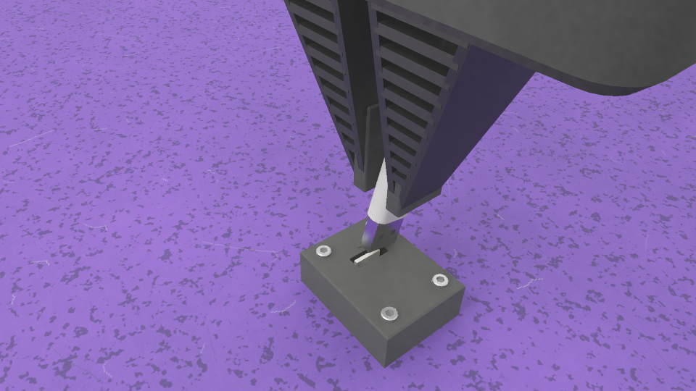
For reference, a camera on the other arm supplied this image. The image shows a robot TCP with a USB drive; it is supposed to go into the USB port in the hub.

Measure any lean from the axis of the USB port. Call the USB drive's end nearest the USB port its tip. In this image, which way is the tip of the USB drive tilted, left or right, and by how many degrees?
Left, 11.0 degrees
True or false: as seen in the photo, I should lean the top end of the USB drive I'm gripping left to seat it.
True
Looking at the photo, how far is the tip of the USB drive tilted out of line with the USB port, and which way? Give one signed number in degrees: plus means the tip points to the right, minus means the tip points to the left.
-11.0°
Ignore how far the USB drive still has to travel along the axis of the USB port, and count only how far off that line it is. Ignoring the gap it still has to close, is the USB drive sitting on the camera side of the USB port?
No
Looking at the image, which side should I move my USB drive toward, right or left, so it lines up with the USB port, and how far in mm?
Left, 2.5 mm
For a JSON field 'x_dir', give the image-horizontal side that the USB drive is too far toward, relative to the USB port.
right
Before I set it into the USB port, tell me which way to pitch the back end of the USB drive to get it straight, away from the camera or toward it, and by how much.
Toward the camera by 5.8°
